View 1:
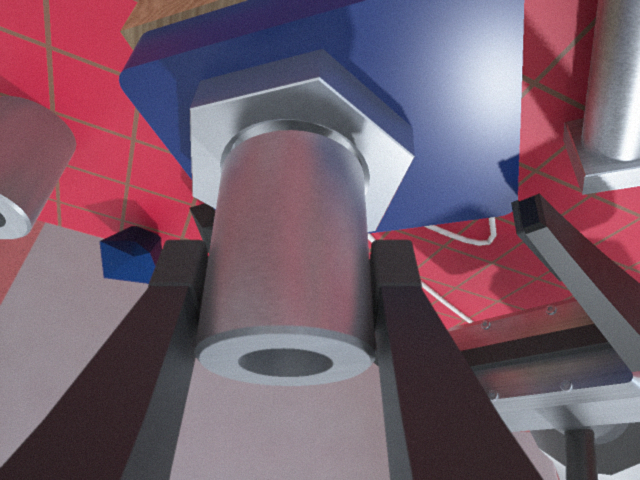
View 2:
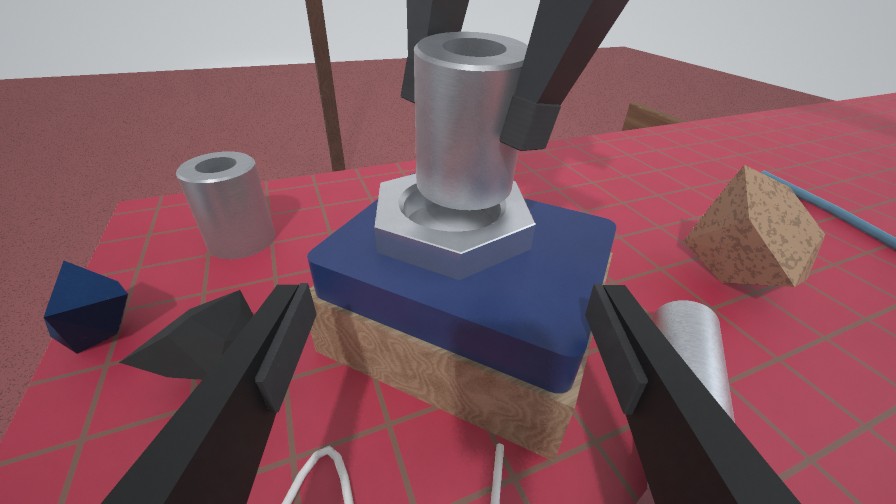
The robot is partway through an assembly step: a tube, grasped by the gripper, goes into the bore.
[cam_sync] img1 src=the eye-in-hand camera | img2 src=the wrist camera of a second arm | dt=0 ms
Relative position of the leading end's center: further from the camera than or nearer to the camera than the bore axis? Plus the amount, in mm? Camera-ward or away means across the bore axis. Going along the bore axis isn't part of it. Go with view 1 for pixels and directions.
nearer, 6.1 mm

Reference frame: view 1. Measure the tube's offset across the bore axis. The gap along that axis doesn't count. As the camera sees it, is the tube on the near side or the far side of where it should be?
the near side

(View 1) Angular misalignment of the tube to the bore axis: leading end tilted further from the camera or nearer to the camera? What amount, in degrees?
nearer, 3.0°

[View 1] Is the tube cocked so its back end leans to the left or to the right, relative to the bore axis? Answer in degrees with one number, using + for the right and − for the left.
4.7
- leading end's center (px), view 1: (293, 182)
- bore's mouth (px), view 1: (294, 178)
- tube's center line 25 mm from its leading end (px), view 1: (290, 260)
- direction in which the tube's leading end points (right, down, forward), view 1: [0.00, -0.85, 0.53]
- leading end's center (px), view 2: (464, 181)
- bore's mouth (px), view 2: (452, 201)
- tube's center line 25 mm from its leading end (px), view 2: (468, 123)
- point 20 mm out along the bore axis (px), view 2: (454, 155)
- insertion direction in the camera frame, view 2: [-0.03, 0.80, 0.60]
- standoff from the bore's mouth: 7.1 mm
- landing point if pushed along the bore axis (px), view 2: (463, 196)
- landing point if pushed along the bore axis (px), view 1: (295, 164)

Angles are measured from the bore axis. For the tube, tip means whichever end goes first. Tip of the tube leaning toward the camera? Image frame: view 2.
No

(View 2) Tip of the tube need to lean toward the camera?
Yes
